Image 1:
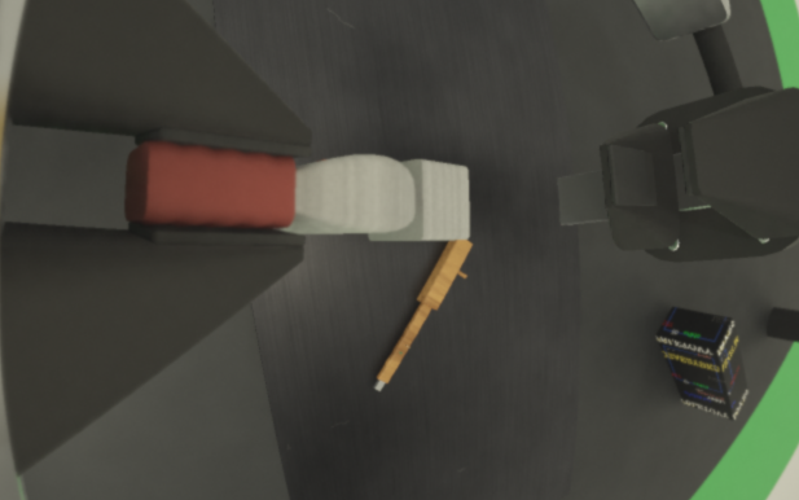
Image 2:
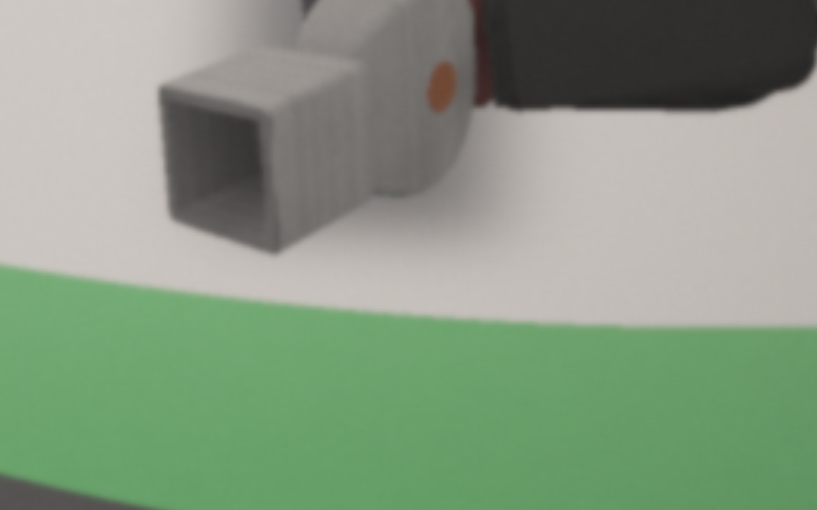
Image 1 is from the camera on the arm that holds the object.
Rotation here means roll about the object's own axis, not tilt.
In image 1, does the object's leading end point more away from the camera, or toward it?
away
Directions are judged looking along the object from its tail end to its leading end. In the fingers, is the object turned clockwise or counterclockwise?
counterclockwise
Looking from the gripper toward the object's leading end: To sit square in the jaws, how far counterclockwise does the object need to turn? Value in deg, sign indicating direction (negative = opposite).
-6
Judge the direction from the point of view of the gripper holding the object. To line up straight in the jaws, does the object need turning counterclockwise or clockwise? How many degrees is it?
clockwise, 6 deg
